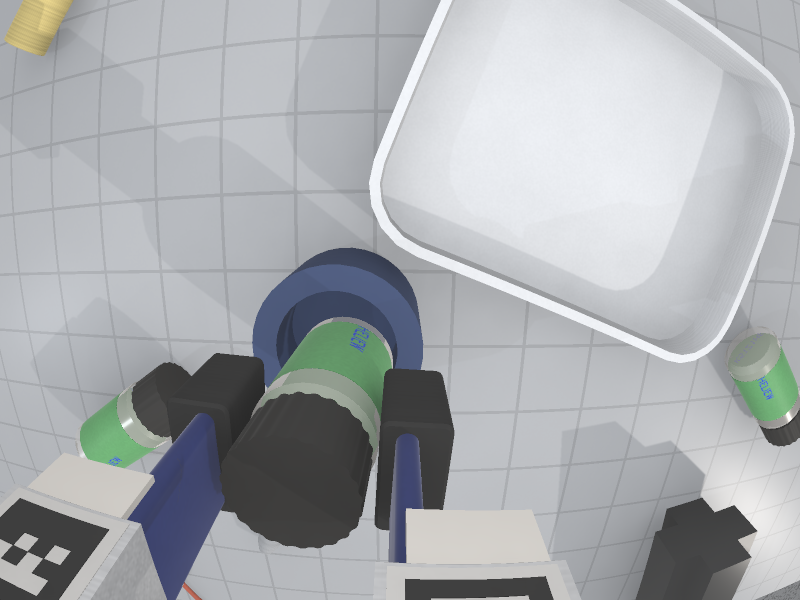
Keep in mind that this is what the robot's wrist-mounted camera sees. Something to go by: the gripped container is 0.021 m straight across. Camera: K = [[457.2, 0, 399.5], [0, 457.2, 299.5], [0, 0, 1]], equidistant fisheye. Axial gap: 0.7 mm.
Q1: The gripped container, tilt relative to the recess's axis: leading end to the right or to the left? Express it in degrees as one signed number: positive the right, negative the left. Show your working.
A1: Leading end at (347, 358)
30 mm back along its center line: (318, 426)
If it were straight, that would be at (328, 424)
The difference has a component of 8.6 px to the left
At about 6.02 px/mm, that's 8.6 / 6.02 = 1.4 mm
Its rear end leans asin(1.4 / 30) = 3° that way, so its leading end points to the right
Final answer: 3
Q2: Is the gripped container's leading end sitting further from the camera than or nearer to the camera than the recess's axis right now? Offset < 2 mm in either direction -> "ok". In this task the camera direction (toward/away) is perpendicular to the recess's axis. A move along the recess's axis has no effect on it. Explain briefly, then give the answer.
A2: Leading end at (347, 358), recess at (335, 350)
Gap along the axis ≈ 0.7 mm
Pushed straight in, it lands at (347, 357)
Its miss has a component of 2.1 px further from the camera
Scale that way ≈ 4.07 px/mm
Offset = 2.1 / 4.07 = 0.5 mm
Final answer: ok
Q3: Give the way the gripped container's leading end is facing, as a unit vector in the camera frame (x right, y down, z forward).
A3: [0.06, -0.27, 0.96]
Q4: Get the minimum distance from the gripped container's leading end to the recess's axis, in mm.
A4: 3.1 mm
